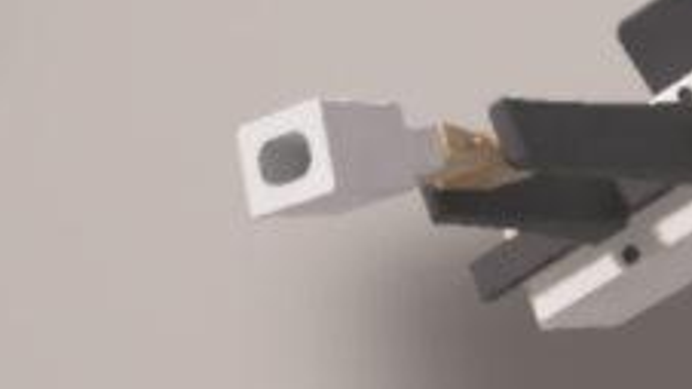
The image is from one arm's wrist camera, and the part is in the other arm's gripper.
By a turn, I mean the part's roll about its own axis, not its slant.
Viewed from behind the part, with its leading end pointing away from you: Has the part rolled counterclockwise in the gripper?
Yes
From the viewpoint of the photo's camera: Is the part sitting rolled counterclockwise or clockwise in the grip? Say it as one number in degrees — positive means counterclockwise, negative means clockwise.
-14
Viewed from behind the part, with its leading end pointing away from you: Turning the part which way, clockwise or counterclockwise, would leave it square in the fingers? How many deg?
Clockwise, 14°
